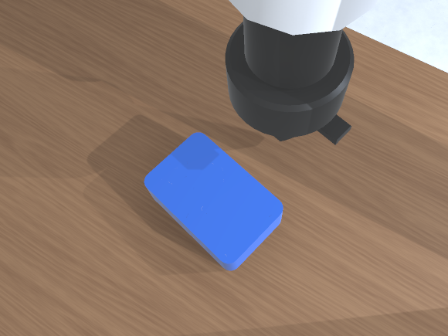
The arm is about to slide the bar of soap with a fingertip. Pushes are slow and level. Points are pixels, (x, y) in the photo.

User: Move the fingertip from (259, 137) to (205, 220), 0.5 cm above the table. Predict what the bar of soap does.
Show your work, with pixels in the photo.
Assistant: In the photo, it goes mostly down.
The center of mass is at (214, 199). Projected to the push's height, it's at (215, 203).
The push's line passes through the center of mass.
Pushing down, through the center of mass, slides it with almost no turn.
Answer: It slides along with almost no turn.
